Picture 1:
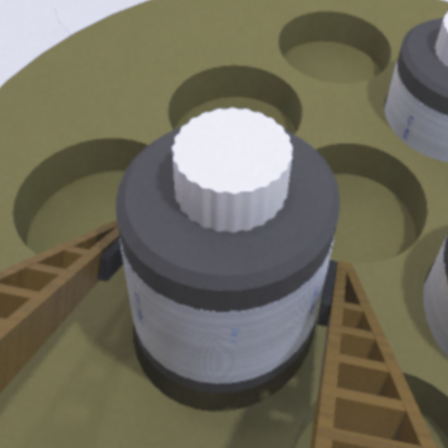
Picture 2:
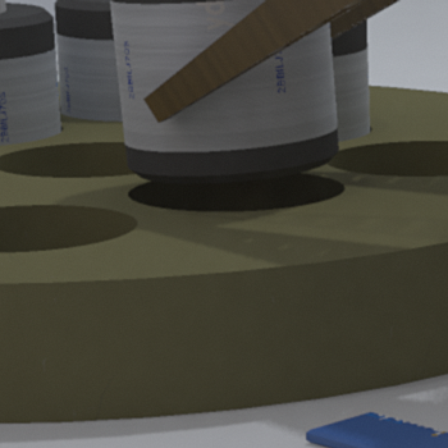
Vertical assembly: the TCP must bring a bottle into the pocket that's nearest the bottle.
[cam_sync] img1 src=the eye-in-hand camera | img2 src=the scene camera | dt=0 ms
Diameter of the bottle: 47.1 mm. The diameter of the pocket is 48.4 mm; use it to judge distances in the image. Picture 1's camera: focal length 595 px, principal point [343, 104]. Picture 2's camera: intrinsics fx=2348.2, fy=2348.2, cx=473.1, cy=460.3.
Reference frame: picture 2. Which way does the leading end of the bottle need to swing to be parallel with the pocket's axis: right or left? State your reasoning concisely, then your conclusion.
Leading end at [234, 165]
30 mm back along its center line: [221, 30]
If it were straight, that would be at [228, 30]
The difference has a component of 6.8 px left
At about 4.59 px/mm, that's 6.8 / 4.59 = 1.5 mm
Its upper end leans asin(1.5 / 30) = 3° that way, so its leading end points right
Answer: left

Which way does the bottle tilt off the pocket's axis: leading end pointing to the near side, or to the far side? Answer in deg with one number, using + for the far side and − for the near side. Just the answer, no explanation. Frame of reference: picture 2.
-1

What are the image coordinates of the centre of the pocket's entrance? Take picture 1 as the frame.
[226, 316]

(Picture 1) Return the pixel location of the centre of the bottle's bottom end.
[227, 305]

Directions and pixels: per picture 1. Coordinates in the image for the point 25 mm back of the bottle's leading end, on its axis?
[229, 250]

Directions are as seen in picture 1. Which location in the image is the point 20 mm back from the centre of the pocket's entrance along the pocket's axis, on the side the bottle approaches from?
[226, 279]

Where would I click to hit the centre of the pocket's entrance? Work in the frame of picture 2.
[236, 190]

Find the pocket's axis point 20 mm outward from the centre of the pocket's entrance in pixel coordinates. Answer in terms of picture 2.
[233, 100]

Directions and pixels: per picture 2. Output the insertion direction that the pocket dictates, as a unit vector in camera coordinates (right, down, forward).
[0.01, 0.95, 0.30]

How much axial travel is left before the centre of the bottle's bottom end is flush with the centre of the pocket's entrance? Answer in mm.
5.5 mm

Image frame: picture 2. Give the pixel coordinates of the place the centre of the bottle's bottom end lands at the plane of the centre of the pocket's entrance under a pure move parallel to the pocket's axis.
[235, 190]

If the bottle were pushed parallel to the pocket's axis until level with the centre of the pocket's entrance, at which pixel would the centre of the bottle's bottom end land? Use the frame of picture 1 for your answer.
[227, 315]

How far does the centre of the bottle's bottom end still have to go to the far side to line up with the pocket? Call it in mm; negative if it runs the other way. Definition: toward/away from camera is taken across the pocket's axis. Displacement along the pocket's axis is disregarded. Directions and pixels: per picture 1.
-0.4
